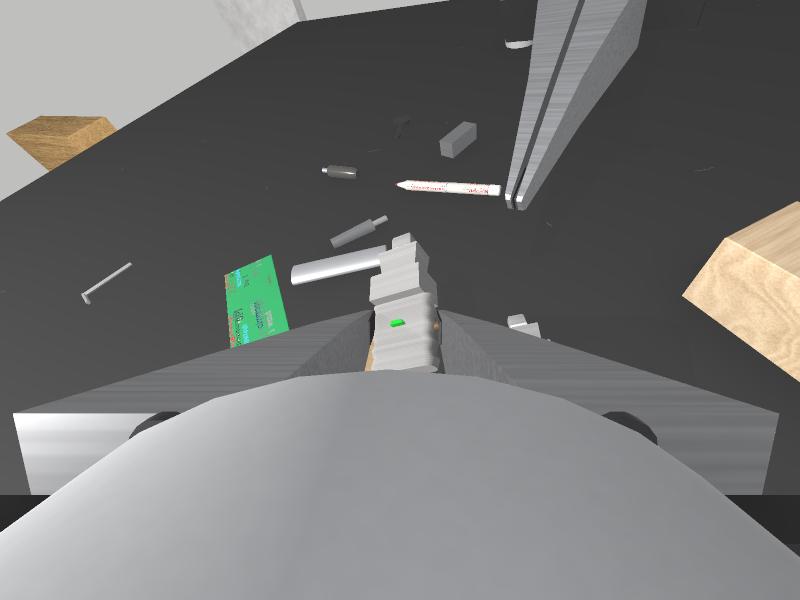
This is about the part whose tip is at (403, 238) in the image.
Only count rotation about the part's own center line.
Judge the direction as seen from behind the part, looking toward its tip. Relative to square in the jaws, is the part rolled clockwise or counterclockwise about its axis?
Counterclockwise

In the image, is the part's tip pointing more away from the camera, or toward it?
Away
